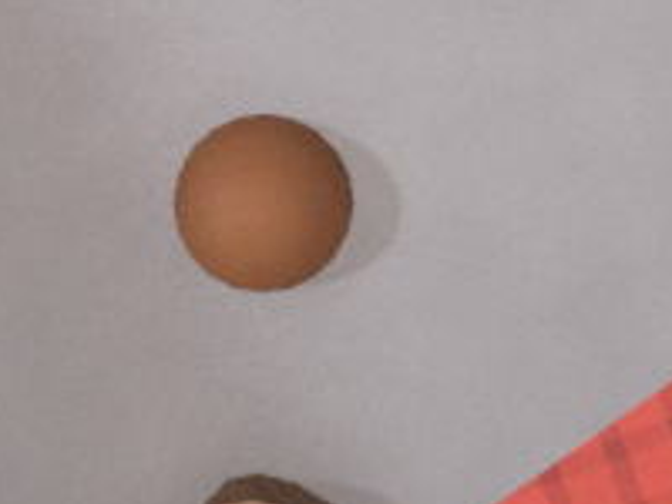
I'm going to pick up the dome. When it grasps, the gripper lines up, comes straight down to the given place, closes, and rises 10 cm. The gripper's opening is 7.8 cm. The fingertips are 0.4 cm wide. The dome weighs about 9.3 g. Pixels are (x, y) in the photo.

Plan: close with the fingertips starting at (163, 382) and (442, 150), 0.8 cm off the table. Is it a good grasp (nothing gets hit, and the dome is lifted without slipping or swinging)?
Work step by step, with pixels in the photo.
Way in: clear.
The fingers overlap it by 0.6 cm from their tips.
They meet a corner or a slope.
That's too steep for friction to hold.
Answer: No
